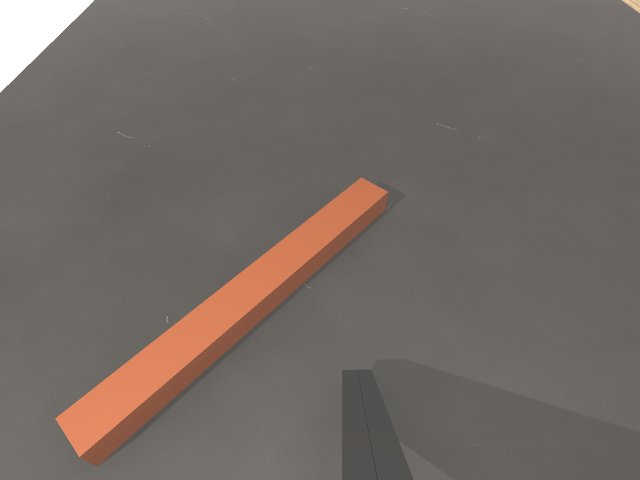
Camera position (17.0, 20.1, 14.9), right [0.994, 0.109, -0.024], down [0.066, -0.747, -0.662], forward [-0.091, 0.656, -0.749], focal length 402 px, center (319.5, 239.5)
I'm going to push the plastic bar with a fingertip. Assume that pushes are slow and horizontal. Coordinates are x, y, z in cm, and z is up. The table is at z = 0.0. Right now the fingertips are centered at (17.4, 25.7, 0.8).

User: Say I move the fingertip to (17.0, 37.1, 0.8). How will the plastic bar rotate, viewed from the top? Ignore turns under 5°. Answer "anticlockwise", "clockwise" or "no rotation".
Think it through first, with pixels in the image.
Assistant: The push goes from (356, 387) to (360, 178).
In the image, it goes mostly up.
The center of mass is at (258, 290).
The push's line passes right of the center of mass.
Pushing up, right of the center of mass, turns it counterclockwise.
Answer: anticlockwise
